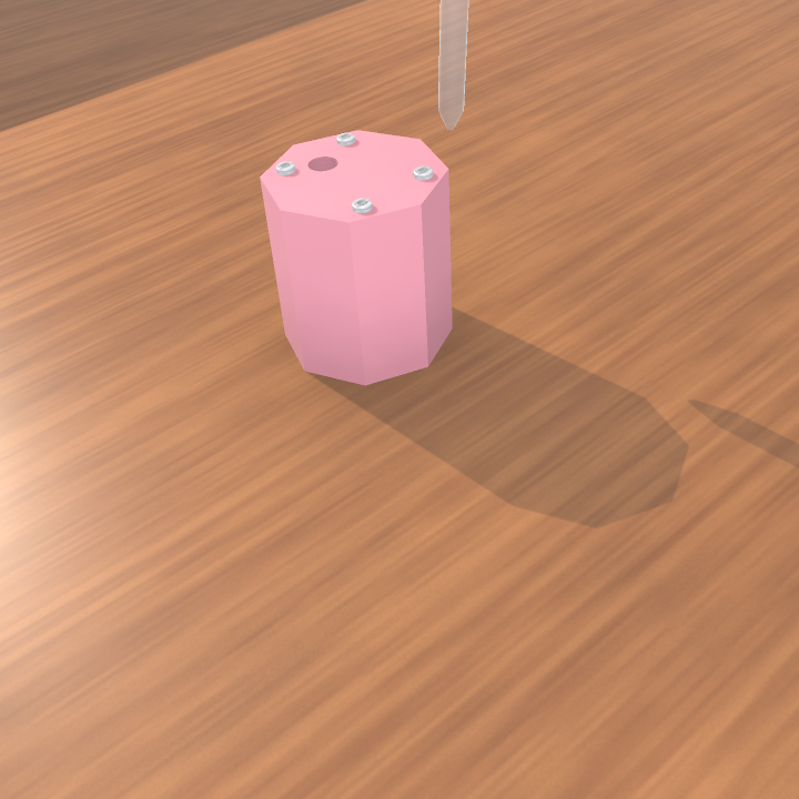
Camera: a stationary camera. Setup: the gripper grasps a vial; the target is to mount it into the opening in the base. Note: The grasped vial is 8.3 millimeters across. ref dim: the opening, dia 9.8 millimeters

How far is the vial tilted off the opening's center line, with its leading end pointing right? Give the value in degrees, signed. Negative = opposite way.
-2

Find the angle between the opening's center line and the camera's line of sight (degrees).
63

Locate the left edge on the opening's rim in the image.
[307, 164]

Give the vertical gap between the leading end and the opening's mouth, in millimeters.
3

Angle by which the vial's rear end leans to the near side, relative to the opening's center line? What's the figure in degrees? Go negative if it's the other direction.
11

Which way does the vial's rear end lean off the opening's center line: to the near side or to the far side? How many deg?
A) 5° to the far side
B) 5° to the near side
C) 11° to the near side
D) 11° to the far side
C

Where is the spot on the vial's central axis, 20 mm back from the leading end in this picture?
[452, 74]

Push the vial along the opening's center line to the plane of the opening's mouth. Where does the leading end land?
[450, 136]

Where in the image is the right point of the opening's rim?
[338, 162]

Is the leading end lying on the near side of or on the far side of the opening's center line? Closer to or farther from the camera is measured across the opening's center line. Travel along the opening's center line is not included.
far side

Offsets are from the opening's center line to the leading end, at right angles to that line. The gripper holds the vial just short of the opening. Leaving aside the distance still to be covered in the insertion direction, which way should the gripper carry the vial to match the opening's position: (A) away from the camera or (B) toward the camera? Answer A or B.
B

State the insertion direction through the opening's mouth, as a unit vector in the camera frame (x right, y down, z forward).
[0.06, 0.75, 0.66]

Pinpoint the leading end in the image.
[450, 128]

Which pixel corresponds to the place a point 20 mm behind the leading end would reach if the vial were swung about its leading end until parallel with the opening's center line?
[449, 69]

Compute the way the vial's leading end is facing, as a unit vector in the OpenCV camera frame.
[0.01, 0.62, 0.78]

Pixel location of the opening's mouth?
[323, 163]

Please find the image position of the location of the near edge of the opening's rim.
[322, 171]

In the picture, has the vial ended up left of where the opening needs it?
No

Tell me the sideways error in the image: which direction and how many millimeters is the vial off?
Right, 42 mm
